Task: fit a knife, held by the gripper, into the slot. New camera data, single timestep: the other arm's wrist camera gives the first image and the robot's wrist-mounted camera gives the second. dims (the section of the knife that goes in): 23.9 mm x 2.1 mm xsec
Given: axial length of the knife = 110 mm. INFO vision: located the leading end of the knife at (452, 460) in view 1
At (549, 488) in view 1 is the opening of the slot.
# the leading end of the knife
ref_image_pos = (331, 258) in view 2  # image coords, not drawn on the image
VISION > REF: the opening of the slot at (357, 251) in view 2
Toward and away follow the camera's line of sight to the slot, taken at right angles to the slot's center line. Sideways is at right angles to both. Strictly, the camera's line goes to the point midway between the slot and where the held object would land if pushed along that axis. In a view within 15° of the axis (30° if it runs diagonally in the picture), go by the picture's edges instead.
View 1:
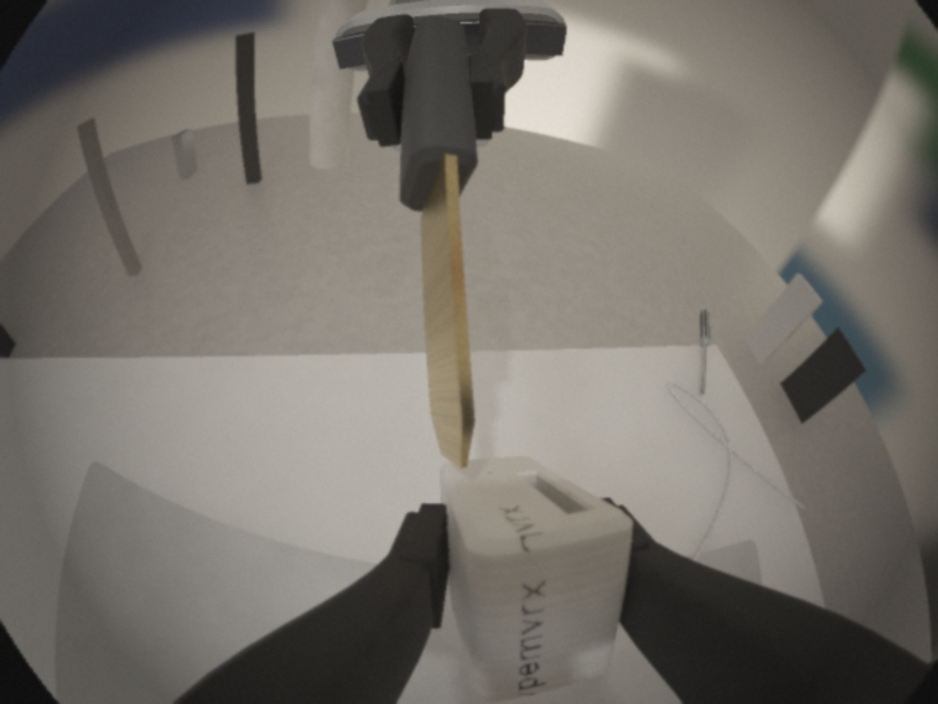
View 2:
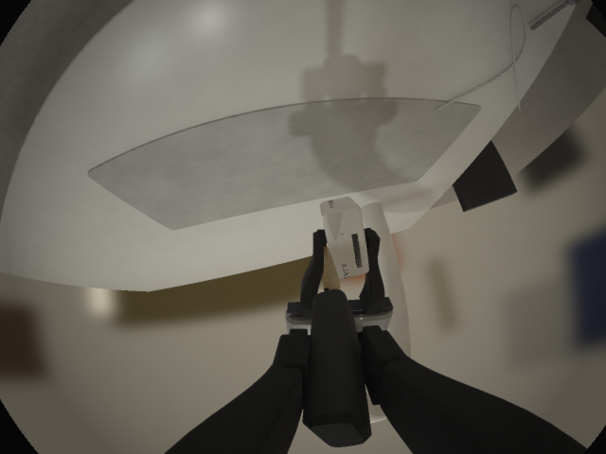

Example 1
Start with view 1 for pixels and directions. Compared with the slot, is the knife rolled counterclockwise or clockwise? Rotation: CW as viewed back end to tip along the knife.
counterclockwise

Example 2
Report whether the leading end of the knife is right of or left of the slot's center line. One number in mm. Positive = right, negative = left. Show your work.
Tip at (452, 460), slot at (549, 488)
Gap along the axis ≈ 6.5 mm
Pushed straight in, it lands at (453, 493)
Its miss has a component of 96.7 px left
Scale that way ≈ 5.38 px/mm
Offset = 96.7 / 5.38 = 18.0 mm
Final answer: -18.0

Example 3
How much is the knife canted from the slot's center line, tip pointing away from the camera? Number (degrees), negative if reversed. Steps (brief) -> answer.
Tip at (452, 460)
50 mm back along its center line: (436, 205)
If it were straight, that would be at (450, 201)
The difference has a component of 2.2 px away from the camera
At about 2.45 px/mm, that's 2.2 / 2.45 = 0.9 mm
Its back end leans asin(0.9 / 50) = 1° that way, so its tip points toward the camera
Final answer: -1

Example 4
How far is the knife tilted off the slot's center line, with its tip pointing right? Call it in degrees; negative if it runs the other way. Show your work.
Tip at (452, 460)
50 mm back along its center line: (436, 205)
If it were straight, that would be at (450, 201)
The difference has a component of 14.6 px left
At about 4.87 px/mm, that's 14.6 / 4.87 = 3.0 mm
Its back end leans asin(3.0 / 50) = 3° that way, so its tip points right
Final answer: 3

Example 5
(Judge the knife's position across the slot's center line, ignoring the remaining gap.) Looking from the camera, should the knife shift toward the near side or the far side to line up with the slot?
Far side

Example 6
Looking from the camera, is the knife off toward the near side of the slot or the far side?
Near side

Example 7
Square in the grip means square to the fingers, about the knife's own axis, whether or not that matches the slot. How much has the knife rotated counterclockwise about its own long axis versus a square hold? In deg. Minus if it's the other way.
20
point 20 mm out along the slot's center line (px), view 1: (549, 384)
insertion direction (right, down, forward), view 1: [0.02, 0.99, -0.10]
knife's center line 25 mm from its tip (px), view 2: (332, 277)
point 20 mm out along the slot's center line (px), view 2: (363, 265)
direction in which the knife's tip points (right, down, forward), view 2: [0.06, -0.26, 0.96]
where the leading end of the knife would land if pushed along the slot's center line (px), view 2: (330, 254)
